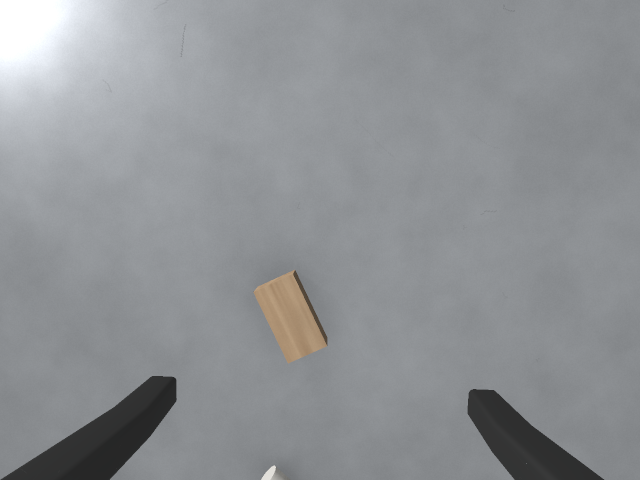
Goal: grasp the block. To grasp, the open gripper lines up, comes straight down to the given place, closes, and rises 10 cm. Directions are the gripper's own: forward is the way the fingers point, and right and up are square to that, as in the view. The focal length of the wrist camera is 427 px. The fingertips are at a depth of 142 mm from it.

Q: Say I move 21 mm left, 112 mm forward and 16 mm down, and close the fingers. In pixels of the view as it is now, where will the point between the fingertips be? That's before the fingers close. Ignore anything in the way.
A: (288, 332)

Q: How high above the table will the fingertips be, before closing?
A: 13 mm

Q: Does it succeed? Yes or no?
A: Yes
